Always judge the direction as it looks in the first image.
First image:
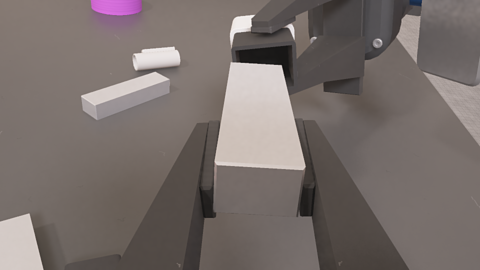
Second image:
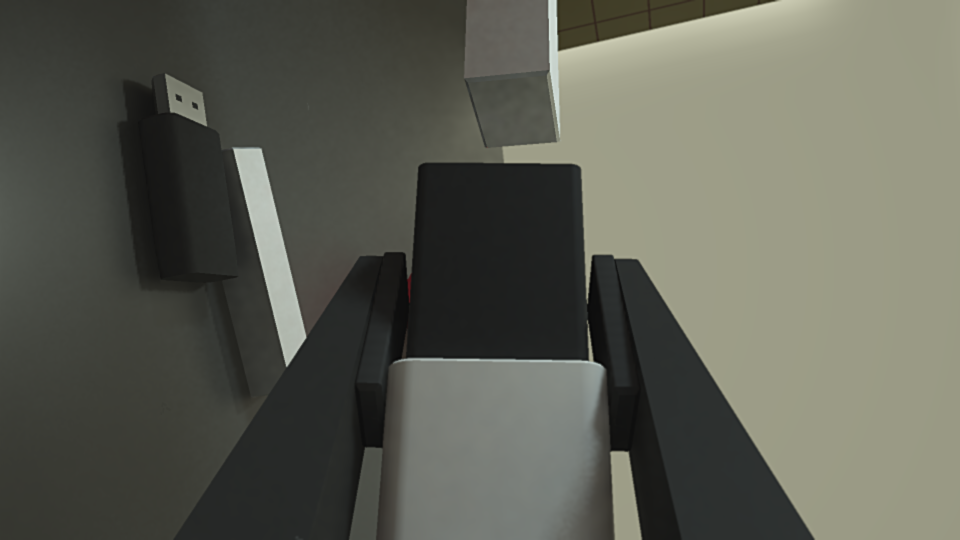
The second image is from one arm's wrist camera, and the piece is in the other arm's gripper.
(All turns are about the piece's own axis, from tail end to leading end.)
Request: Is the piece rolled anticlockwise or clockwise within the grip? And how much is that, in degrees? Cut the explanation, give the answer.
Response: 5° clockwise

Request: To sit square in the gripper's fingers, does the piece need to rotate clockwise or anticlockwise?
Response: Anticlockwise
